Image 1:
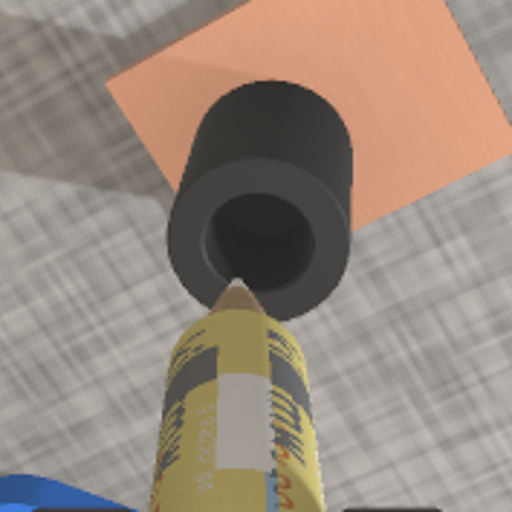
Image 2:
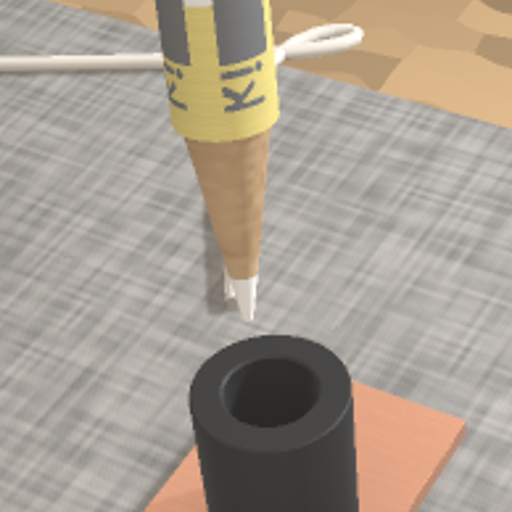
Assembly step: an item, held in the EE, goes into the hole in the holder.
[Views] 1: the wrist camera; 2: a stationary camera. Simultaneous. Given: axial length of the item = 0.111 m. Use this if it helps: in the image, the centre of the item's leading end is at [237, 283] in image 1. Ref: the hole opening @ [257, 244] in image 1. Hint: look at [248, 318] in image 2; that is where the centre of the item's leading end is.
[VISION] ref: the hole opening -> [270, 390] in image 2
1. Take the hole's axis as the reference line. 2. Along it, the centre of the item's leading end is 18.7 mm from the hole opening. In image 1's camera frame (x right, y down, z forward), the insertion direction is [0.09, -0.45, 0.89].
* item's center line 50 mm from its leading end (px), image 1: [237, 403]
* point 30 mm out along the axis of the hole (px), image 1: [243, 328]
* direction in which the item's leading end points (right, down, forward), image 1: [0.00, -0.29, 0.96]
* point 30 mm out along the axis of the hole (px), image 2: [256, 274]
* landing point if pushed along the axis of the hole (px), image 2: [256, 388]
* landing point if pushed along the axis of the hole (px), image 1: [246, 234]
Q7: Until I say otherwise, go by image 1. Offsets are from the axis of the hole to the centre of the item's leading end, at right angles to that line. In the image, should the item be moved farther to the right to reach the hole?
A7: Yes
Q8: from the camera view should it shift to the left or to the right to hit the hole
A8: to the right
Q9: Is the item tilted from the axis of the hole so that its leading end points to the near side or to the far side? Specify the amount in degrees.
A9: far side, 11 deg
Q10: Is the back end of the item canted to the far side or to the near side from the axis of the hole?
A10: near side
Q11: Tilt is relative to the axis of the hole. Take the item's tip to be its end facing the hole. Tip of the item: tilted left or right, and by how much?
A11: Left by 3°
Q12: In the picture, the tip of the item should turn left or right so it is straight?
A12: right
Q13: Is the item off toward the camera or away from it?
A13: toward
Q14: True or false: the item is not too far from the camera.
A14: True
